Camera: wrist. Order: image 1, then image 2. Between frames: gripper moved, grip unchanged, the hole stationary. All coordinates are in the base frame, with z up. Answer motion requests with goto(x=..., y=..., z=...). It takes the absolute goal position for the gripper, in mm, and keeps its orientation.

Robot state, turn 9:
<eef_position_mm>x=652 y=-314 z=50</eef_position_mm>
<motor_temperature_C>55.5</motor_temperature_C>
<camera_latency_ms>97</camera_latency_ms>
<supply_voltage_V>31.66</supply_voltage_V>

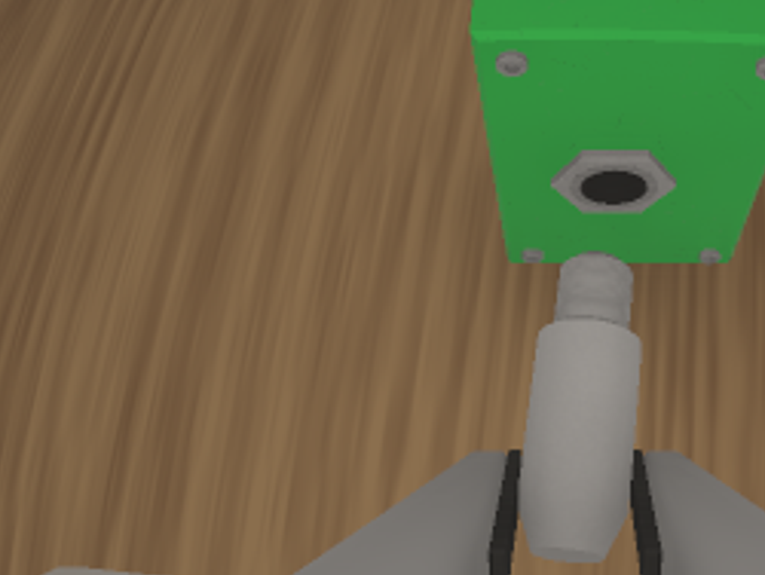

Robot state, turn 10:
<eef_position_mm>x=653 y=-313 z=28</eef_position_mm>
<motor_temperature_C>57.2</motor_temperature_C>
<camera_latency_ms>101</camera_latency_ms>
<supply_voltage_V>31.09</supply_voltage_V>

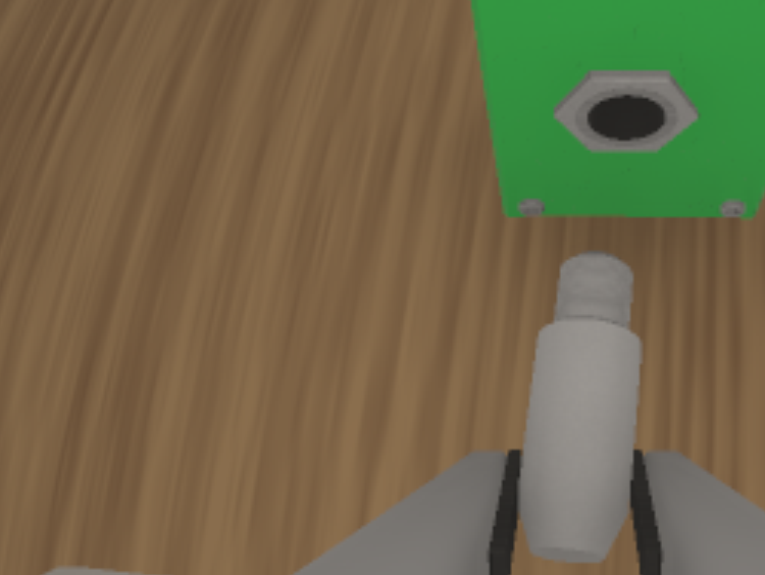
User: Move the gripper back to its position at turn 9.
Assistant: goto(x=652, y=-314, z=50)
